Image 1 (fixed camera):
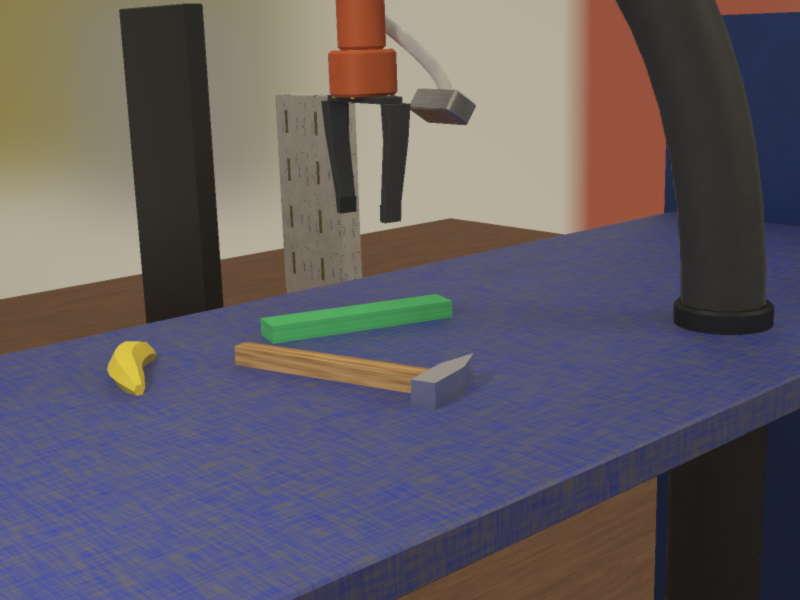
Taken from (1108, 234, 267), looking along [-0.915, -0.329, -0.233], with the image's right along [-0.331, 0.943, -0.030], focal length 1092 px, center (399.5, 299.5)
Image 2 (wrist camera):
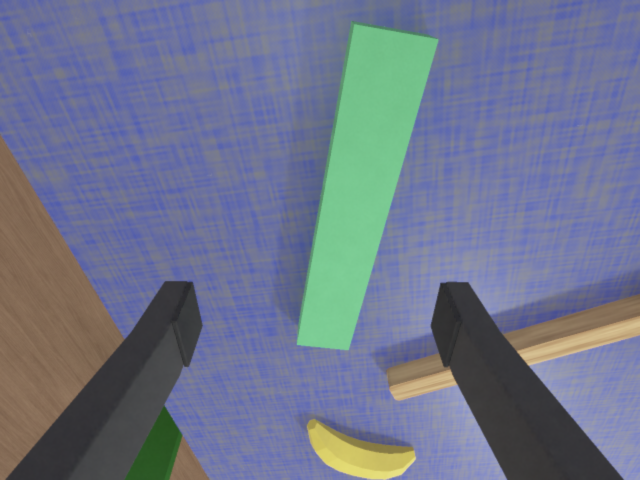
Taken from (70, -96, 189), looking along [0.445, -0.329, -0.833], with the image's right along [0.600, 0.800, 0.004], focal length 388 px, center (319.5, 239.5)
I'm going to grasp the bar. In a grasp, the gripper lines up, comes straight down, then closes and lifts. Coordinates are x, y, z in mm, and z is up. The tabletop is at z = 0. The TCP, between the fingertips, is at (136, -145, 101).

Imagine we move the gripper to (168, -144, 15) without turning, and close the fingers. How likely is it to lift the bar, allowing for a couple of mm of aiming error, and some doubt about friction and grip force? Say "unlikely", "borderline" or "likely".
borderline
